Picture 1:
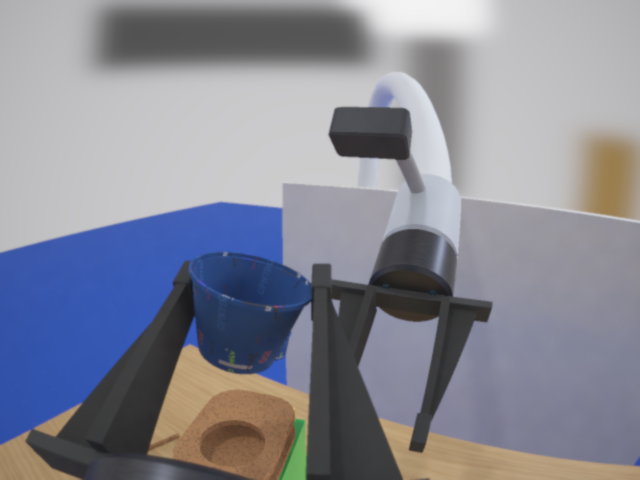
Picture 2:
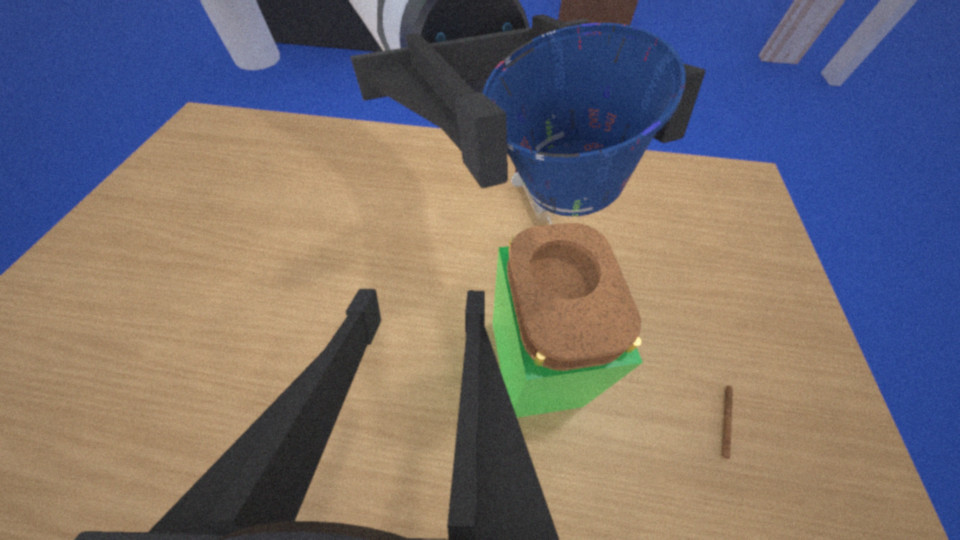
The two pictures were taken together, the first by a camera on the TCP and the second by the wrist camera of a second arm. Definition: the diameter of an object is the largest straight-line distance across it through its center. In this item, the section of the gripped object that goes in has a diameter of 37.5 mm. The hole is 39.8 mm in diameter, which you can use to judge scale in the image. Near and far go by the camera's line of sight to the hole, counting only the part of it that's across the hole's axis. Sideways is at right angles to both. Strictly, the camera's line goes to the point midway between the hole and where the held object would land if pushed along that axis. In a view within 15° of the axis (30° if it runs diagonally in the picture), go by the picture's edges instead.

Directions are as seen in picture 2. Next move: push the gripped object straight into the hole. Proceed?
No. Tilt the gripped object's top 10° right and 11° farther from the camera, pivoting on its leading end. Shift the gripped object 9.5 mm right and 5.6 mm farther from the camera. Then guide it straight in.
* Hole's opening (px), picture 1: [231, 442]
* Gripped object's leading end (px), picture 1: [236, 350]
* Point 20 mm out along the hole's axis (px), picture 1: [227, 418]
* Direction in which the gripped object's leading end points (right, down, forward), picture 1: [-0.27, 0.93, 0.23]
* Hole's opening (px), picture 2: [565, 267]
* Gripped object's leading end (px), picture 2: [575, 176]
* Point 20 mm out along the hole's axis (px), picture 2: [573, 246]
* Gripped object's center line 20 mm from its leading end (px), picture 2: [575, 136]
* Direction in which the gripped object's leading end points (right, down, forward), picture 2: [0.23, 0.44, 0.87]
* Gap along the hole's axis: 68.5 mm
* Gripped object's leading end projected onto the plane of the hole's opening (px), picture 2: [546, 270]
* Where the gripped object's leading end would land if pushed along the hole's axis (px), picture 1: [248, 446]

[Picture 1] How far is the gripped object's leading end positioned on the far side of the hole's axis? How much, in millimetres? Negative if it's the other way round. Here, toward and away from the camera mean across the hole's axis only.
-5.3

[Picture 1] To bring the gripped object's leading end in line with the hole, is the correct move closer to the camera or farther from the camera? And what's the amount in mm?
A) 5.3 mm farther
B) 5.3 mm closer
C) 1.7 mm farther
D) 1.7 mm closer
A
